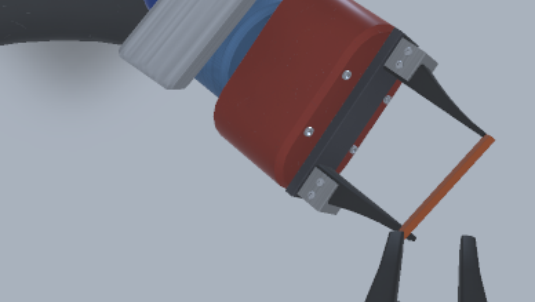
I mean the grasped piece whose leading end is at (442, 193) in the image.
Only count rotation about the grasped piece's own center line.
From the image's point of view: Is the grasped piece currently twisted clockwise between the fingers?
yes
